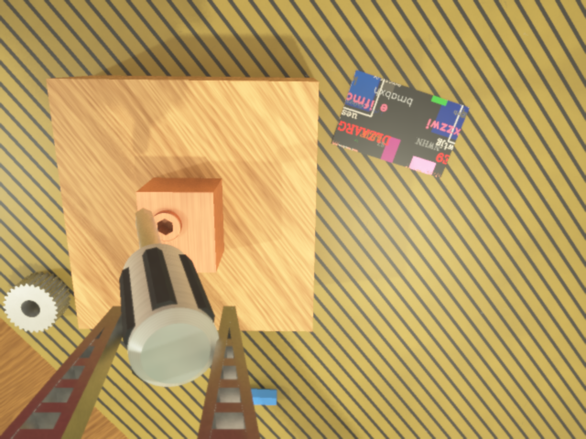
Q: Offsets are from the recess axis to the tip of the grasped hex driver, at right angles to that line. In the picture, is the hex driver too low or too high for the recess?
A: It's too high in the picture.
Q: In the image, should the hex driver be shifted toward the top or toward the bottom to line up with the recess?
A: Toward the bottom
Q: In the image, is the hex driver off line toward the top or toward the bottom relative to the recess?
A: Toward the top
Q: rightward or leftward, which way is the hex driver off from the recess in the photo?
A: leftward
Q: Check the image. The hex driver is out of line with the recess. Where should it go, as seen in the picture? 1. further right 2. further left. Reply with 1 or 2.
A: 1
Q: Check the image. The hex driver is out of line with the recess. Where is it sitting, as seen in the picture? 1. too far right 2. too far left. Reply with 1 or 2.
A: 2
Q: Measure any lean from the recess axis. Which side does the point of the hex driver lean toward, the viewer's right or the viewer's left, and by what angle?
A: The viewer's left, 20°
